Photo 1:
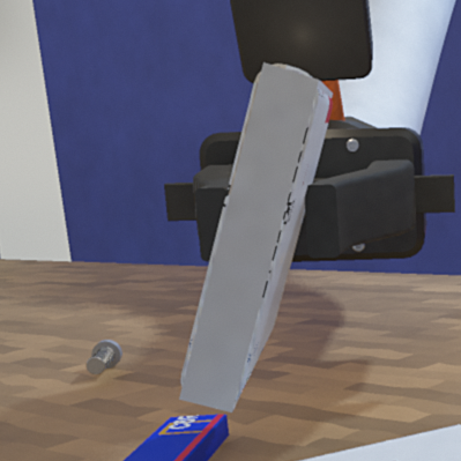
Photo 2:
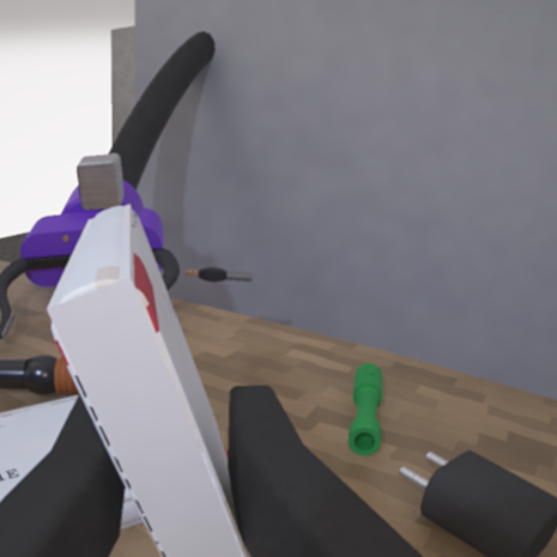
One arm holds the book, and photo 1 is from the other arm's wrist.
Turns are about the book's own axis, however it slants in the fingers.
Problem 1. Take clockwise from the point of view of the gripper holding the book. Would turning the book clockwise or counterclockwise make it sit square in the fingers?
clockwise
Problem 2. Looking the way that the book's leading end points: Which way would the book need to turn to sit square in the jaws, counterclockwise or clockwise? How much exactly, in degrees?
clockwise, 18.5°
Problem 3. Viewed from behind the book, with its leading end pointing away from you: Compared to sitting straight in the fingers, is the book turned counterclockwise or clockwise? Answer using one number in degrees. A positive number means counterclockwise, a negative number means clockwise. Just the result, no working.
18.5
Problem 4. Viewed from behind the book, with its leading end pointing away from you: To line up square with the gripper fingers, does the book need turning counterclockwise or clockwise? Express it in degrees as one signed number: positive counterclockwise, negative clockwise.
-18.5
